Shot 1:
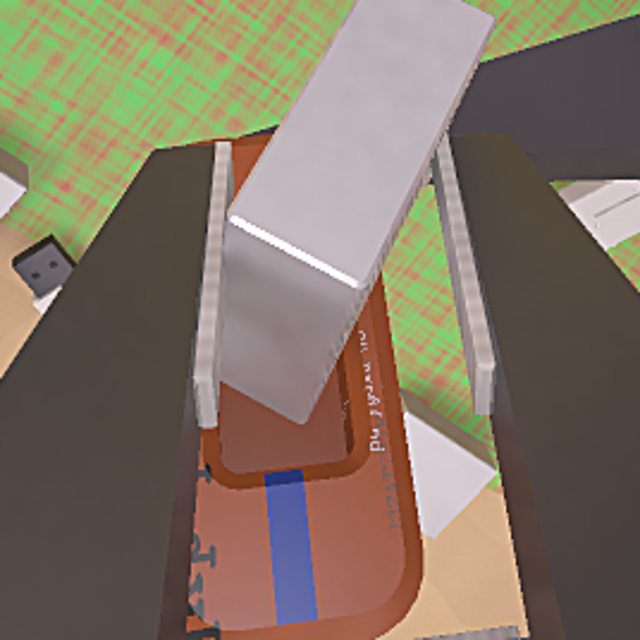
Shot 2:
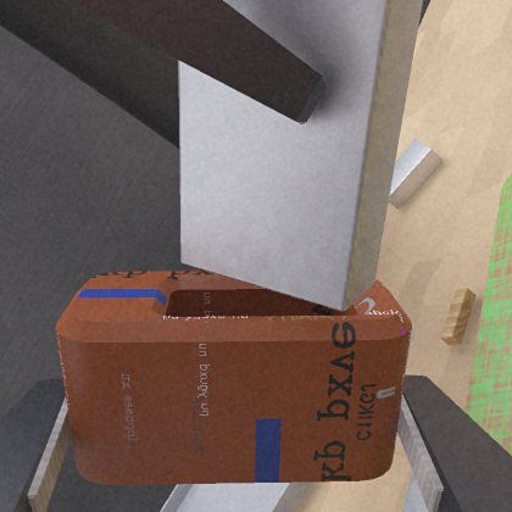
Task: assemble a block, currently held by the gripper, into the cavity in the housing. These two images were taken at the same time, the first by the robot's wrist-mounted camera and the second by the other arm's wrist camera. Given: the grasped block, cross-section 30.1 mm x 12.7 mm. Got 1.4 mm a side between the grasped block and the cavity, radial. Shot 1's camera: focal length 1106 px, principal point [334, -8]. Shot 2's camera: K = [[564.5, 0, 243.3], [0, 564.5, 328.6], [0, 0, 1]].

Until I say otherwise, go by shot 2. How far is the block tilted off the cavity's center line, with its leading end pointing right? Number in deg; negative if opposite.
-2

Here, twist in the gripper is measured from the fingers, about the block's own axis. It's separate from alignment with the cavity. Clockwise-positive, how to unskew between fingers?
-29°

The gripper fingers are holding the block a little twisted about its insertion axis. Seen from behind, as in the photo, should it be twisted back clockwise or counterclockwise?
Counterclockwise

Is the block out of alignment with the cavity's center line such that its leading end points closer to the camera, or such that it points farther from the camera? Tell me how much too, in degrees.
4 degrees farther

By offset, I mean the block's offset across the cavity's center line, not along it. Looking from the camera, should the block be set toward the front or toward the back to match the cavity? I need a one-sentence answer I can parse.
It should be set toward the back.

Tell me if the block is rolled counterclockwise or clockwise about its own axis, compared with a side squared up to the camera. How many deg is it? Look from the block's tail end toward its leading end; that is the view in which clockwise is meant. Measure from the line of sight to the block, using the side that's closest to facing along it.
27 degrees clockwise

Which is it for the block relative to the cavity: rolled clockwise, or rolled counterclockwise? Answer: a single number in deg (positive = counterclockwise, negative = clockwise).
-34

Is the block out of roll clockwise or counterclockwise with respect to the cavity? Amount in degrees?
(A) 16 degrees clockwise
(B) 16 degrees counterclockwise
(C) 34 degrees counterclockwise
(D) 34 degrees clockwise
D

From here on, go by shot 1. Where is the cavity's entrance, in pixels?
[276, 317]

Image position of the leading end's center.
[314, 282]

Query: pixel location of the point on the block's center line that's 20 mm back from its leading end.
[338, 212]

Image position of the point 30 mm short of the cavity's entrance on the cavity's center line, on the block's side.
[282, 226]

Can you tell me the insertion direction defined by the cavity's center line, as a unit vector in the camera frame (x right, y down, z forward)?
[-0.07, 0.54, 0.84]

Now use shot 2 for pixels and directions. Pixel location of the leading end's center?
[275, 274]

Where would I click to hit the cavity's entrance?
[260, 294]

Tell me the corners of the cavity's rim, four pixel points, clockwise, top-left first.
[170, 279], [345, 278], [363, 310], [162, 312]

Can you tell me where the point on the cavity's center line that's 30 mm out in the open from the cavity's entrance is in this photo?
[264, 111]

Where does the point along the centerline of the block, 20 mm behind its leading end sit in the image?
[284, 149]

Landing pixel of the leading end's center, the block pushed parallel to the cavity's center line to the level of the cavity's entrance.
[274, 303]

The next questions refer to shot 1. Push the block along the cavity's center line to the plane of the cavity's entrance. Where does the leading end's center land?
[312, 296]

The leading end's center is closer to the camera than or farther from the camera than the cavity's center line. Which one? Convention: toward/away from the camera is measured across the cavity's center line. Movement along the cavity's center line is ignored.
Farther

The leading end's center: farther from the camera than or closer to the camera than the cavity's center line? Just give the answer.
Farther
